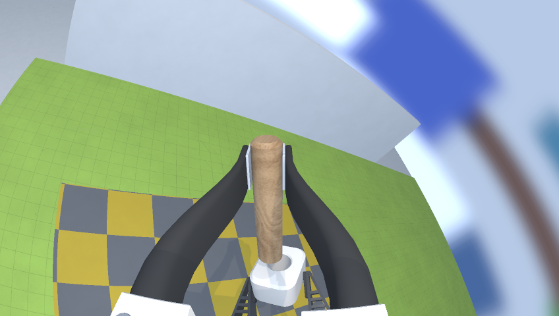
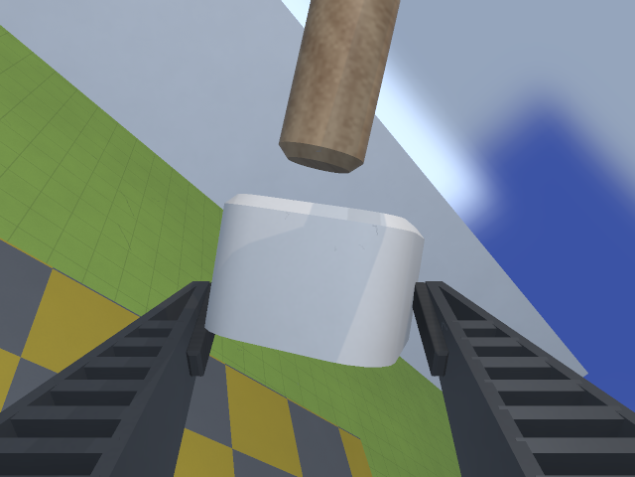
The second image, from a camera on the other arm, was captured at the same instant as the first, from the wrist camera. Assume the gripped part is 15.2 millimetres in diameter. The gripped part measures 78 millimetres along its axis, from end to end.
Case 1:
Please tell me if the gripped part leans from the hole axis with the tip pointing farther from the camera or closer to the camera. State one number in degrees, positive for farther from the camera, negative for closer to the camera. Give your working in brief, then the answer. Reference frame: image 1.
Tip at (270, 256)
50 mm back along its center line: (267, 190)
If it were straight, that would be at (261, 189)
The difference has a component of 1.1 px closer to the camera
At about 1.0 px/mm, that's 1.1 / 1.0 = 1.1 mm
Its tail end leans asin(1.1 / 50) = 1° that way, so its tip points farther from the camera
=> 1

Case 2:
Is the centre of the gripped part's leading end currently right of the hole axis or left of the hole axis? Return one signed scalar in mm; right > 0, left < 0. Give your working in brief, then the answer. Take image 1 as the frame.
Tip at (270, 256), hole at (279, 261)
Gap along the axis ≈ 7.7 mm
Pushed straight in, it lands at (271, 264)
Its miss has a component of 8.0 px left
Scale that way ≈ 1.54 px/mm
Offset = 8.0 / 1.54 = 5.2 mm
=> -5.2

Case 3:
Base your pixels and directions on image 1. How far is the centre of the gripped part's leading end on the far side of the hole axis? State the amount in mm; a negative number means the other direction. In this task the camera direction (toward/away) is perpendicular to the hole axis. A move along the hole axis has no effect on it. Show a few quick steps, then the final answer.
Image 1: tip at (270, 256), hole at (279, 261)
Image 2: tip at (318, 165), hole at (337, 214)
Let g be the gap along the axis, d the offset away from image 1's camera, and s the offset to the right in image 1
s ≈ -5.2 mm
In image 1 it looks 3.3 mm out along the axis: 0.68 g + 0.74 d + 0.02 s = 3.3
In image 2 it looks 7.9 mm out along the axis: 1.0 g - 0.06 d - 0.01 s = 7.9
Solving: g = 7.7 mm, d = -2.5 mm
=> -2.5
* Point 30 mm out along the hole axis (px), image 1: (275, 226)
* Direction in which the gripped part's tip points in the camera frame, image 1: [0.00, 0.90, 0.43]
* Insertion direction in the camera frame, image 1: [0.06, 0.91, 0.42]
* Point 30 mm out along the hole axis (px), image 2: (363, 50)
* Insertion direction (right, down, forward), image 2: [-0.16, 0.99, 0.00]
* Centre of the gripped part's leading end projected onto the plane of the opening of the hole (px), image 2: (311, 209)

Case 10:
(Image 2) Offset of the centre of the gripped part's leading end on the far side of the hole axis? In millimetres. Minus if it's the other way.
-3.3

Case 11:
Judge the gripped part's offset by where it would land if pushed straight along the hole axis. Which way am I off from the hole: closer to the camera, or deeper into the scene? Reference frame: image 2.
Closer to the camera.
